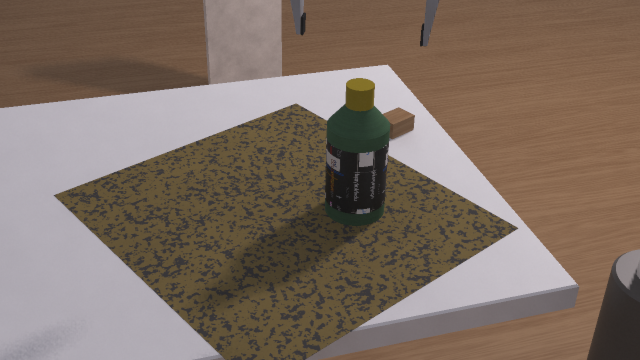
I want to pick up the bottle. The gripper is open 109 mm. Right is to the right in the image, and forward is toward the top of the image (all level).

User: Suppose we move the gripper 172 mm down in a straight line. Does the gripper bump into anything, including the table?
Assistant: Yes.
